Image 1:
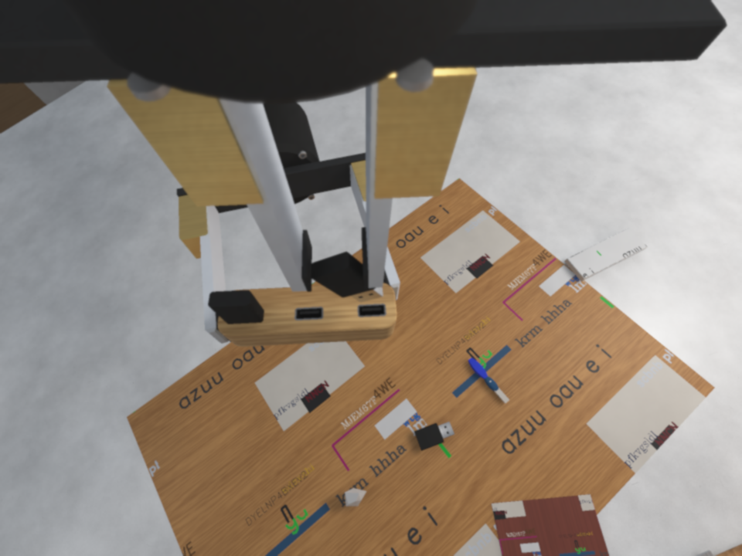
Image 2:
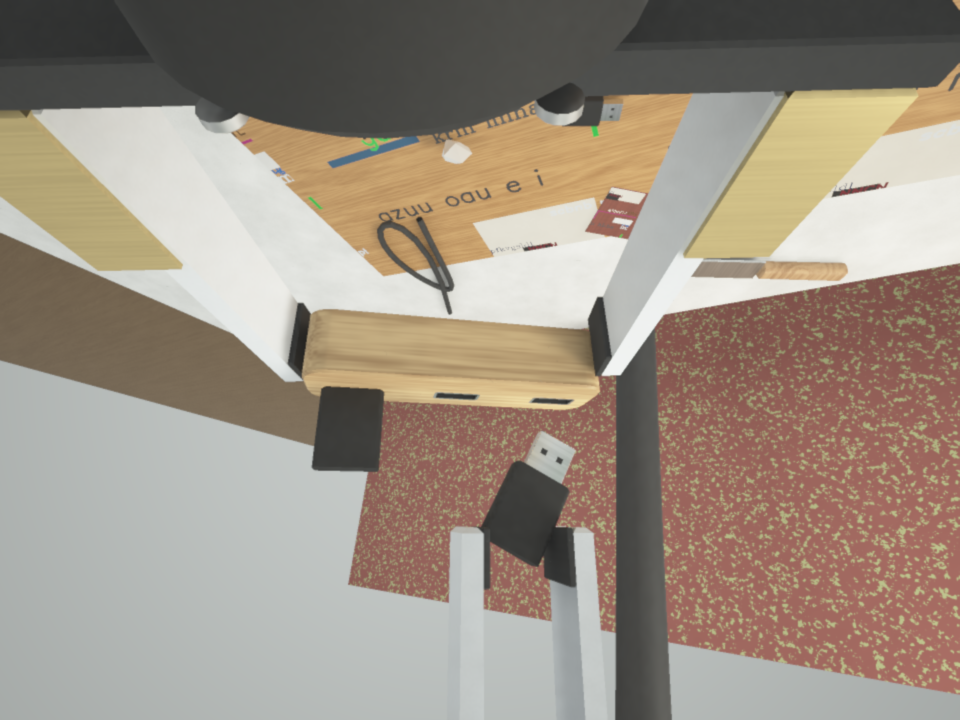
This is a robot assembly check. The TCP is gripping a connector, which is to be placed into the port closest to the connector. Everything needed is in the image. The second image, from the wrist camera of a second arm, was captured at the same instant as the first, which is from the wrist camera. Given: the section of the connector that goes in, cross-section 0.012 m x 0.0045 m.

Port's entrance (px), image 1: (371, 310)
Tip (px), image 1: (371, 295)
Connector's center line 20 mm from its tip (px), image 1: (349, 279)
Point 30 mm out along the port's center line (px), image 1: (372, 284)
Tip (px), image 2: (556, 441)
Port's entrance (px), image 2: (551, 401)
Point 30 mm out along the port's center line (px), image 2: (558, 497)
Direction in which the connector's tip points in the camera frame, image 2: [0.46, -0.78, 0.42]
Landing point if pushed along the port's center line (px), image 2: (553, 399)
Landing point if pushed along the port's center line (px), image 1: (371, 306)
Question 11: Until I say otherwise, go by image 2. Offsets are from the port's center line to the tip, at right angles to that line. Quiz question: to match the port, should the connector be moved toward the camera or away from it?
Away from it
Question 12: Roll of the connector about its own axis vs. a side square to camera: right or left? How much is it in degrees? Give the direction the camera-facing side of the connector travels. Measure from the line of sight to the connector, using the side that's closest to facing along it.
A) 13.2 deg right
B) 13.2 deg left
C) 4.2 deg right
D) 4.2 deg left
A
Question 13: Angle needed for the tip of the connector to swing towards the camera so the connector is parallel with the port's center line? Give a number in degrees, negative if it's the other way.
+11.4
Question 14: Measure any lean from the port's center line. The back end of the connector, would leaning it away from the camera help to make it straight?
Yes
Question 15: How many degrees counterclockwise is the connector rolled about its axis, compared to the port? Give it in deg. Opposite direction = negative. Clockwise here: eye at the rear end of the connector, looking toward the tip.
0.0
